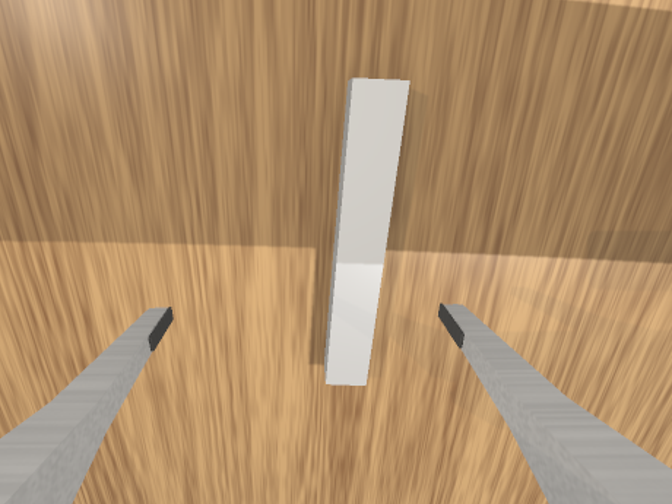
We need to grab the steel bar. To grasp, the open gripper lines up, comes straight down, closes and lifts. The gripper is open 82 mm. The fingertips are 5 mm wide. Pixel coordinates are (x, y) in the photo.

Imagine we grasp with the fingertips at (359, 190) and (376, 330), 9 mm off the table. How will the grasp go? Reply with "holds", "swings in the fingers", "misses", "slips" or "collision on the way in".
collision on the way in
